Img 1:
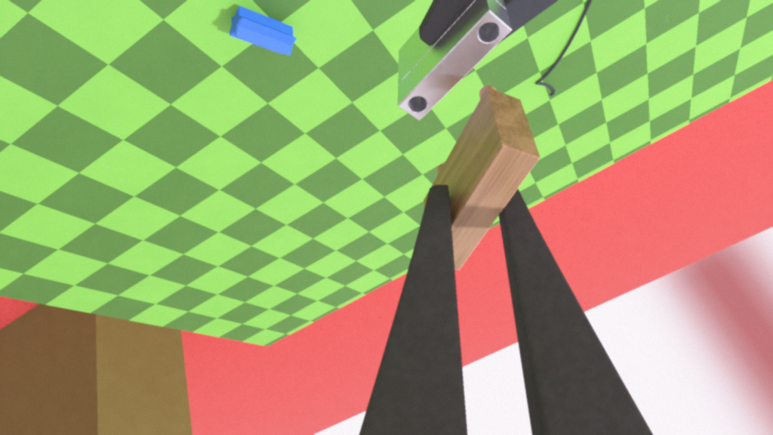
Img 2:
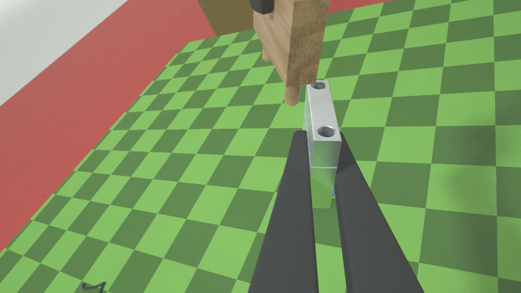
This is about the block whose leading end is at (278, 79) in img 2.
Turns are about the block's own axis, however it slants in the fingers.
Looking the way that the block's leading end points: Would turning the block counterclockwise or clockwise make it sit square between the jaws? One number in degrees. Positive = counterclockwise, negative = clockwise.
22.6
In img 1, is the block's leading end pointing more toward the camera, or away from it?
Away
